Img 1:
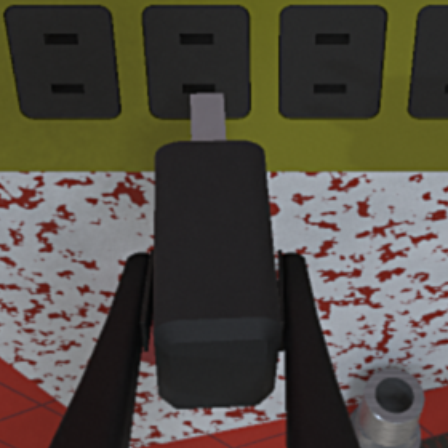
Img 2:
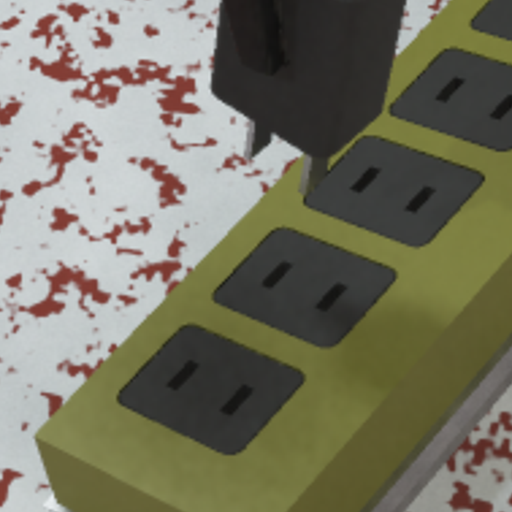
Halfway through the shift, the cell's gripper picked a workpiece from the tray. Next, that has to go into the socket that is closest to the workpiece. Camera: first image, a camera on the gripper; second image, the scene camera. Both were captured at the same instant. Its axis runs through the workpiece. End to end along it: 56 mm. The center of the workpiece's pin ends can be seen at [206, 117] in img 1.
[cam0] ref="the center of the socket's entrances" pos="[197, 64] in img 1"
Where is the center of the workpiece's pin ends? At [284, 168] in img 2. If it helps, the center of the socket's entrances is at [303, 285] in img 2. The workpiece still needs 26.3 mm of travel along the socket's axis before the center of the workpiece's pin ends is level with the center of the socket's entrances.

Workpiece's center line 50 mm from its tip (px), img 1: [216, 341]
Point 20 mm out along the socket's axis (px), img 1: [192, 112]
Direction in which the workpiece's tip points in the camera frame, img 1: [-0.07, -0.75, 0.66]
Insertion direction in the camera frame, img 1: [0.00, -0.56, 0.83]
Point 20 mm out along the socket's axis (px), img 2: [290, 209]
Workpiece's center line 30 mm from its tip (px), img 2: [304, 47]
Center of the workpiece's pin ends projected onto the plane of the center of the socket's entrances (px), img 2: [302, 269]
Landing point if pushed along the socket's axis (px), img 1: [212, 53]
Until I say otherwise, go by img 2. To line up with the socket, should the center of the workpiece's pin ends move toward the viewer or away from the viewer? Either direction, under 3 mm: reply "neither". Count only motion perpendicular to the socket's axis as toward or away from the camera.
Toward
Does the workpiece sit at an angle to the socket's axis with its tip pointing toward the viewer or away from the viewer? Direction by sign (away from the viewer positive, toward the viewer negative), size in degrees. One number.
7
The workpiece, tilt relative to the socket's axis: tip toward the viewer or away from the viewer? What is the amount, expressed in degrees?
Away, 7°
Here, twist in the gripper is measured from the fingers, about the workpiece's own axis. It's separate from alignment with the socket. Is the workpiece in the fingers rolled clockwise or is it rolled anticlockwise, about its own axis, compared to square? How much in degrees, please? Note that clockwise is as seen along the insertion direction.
Clockwise, 3°
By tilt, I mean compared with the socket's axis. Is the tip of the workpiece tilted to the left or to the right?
The tip is tilted to the left.
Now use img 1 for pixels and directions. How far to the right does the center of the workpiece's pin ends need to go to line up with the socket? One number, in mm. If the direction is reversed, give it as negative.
-3
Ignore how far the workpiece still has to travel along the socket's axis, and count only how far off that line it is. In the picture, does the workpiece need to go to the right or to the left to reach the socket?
It needs to go to the left.
